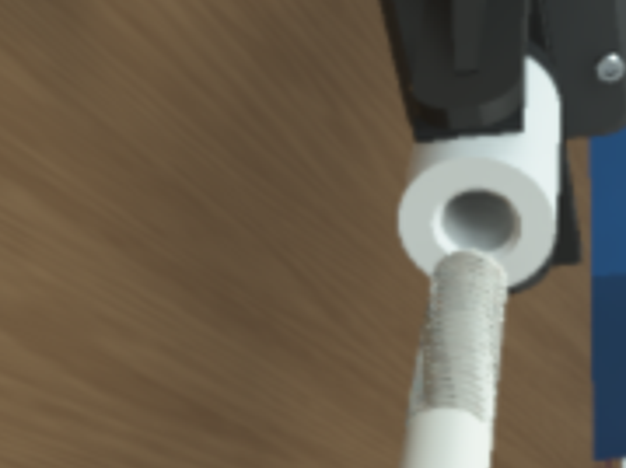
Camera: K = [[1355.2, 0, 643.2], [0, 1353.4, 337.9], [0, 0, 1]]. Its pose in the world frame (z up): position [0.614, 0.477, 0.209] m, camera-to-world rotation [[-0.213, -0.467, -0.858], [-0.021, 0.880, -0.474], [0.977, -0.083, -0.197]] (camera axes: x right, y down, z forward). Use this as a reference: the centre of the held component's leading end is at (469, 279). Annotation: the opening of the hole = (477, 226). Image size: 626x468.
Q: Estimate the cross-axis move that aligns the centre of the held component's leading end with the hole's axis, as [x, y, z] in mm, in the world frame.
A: [-7.9, 4.2, -3.2]
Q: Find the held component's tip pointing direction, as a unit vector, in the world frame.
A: [-0.42, -0.90, -0.14]
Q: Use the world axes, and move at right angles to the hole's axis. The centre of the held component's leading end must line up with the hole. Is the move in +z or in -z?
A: -z
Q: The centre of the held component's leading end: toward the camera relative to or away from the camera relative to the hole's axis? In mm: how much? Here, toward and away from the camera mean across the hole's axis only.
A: 9.5 mm toward
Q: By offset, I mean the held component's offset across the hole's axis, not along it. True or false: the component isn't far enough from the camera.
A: True
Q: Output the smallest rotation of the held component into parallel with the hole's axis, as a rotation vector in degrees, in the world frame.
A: [0, 0, 0]
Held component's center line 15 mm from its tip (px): (457, 363)
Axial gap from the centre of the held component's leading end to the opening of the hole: 26.4 mm
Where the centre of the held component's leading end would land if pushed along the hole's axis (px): (484, 159)
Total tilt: 0°
